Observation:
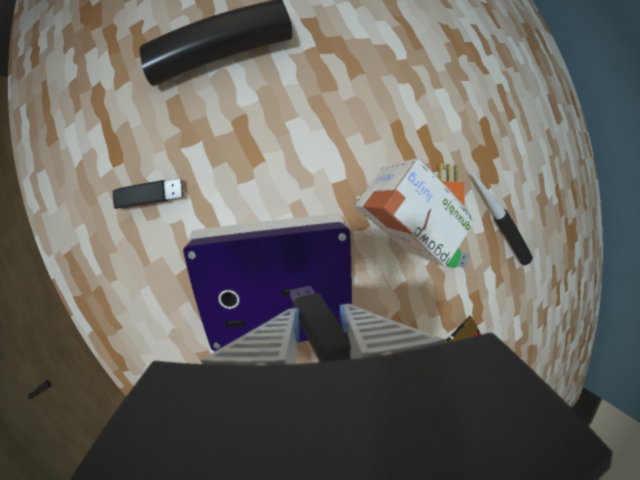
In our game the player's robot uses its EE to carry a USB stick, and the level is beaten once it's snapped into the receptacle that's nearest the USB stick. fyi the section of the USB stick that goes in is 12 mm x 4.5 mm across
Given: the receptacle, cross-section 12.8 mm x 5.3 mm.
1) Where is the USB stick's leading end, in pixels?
(300, 291)
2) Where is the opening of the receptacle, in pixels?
(292, 291)
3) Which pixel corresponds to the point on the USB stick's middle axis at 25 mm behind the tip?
(315, 317)
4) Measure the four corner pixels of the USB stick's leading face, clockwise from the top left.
(289, 289), (310, 285), (311, 292), (290, 296)
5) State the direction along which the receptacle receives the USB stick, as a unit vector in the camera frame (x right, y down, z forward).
[-0.19, -0.28, 0.94]
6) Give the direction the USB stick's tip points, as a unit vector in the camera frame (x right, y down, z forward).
[-0.34, -0.34, 0.88]
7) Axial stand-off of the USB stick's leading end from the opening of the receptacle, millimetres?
17 mm
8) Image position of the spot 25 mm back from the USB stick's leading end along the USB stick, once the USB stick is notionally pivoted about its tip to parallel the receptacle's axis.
(307, 315)
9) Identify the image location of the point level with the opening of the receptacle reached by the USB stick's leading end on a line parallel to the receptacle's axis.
(297, 278)
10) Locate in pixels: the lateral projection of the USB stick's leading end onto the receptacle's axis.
(295, 305)
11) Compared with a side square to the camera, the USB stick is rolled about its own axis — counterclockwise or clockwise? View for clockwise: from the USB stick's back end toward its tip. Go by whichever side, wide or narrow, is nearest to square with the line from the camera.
clockwise
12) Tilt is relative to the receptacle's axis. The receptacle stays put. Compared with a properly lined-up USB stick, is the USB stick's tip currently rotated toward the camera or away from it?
The tip is rotated 6° toward the camera.
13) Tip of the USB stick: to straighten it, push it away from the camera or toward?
Away
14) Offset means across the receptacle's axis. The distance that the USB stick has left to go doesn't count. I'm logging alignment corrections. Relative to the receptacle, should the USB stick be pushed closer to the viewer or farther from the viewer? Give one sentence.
It should be pushed farther from the viewer.
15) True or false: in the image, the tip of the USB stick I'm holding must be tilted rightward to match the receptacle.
True
